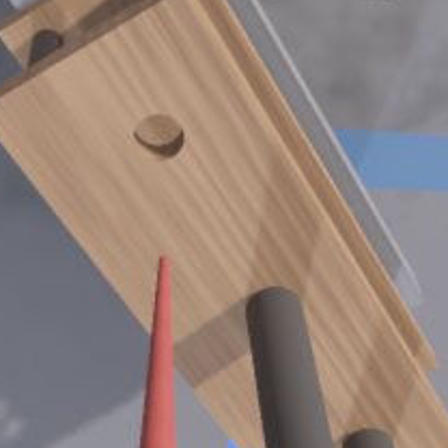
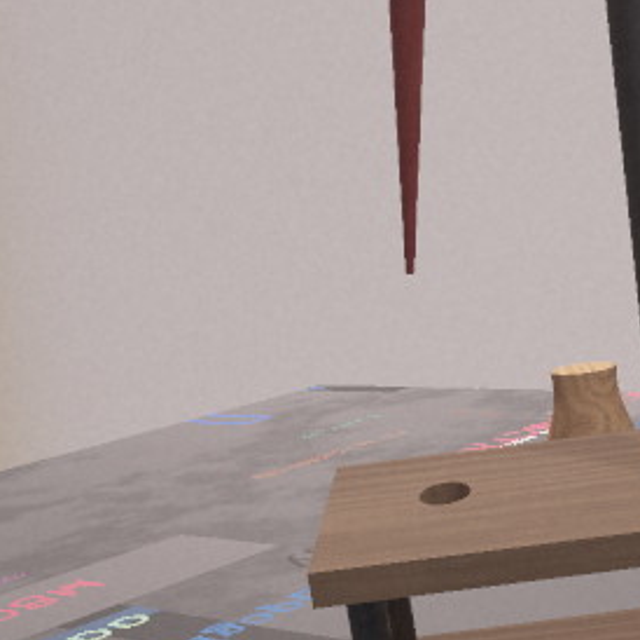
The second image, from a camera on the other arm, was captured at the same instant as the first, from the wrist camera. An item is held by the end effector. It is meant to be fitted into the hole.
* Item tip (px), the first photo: [164, 259]
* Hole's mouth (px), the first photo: [158, 138]
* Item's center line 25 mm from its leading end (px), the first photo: [157, 436]
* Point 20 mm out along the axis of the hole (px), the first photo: [162, 211]
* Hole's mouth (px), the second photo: [444, 493]
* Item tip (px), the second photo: [410, 272]
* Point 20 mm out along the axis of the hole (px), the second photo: [423, 353]
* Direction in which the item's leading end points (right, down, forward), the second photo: [-0.06, 0.91, 0.42]
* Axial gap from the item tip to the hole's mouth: 31.2 mm
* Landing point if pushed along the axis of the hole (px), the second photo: [443, 493]
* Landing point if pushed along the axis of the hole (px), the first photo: [157, 136]
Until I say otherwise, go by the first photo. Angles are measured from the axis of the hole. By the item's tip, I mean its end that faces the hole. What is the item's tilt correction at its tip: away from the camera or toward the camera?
The tip needs 11° away from the camera.
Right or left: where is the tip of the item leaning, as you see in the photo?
right
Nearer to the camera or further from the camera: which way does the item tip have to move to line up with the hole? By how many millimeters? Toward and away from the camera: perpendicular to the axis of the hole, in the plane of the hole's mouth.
Further, 0.2 mm
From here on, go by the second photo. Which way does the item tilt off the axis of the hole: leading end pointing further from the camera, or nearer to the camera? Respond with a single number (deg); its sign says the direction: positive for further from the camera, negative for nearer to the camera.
9
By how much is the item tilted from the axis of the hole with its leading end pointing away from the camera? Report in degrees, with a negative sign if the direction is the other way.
9
